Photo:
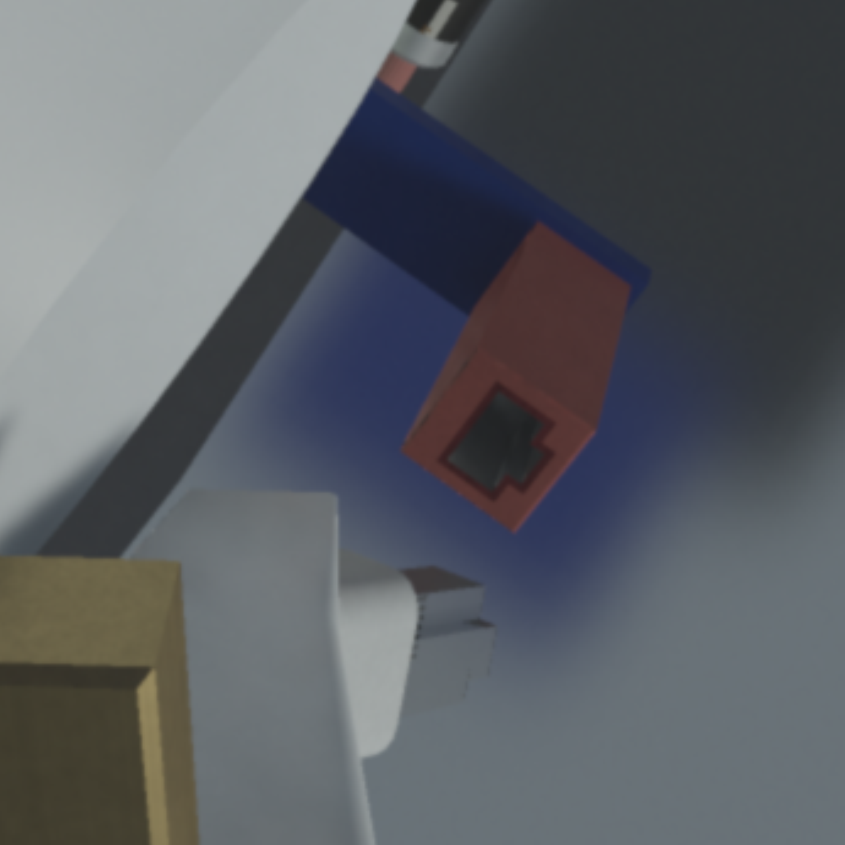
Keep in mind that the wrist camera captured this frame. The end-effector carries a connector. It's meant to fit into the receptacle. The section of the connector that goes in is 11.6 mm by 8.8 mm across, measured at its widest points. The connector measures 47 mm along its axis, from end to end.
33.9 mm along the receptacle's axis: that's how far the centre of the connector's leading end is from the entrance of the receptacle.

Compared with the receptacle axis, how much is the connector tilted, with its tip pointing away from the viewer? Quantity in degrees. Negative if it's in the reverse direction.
+15

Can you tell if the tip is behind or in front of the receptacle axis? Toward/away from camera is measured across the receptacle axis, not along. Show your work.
Tip at (450, 632), receptacle at (495, 442)
Gap along the axis ≈ 33.9 mm
Pushed straight in, it lands at (505, 475)
Its miss has a component of 26.9 px away from the viewer
Scale that way ≈ 7.18 px/mm
Offset = 26.9 / 7.18 = 3.7 mm
So: behind

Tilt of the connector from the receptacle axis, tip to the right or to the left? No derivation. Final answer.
right

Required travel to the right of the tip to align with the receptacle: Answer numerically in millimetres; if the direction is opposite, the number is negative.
-2.6

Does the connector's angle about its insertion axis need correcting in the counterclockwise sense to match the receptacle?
No.

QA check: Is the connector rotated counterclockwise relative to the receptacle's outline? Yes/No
Yes

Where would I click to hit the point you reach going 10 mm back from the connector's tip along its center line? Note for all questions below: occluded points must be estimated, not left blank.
(390, 642)

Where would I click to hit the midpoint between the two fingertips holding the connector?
(268, 640)

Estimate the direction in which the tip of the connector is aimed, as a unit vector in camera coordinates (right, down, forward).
[0.61, 0.18, 0.77]

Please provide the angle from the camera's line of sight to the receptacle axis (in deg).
28 deg

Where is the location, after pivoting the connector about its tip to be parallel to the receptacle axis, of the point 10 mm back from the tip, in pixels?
(428, 693)

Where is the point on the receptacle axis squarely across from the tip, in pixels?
(437, 592)

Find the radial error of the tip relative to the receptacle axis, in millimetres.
4.5 mm
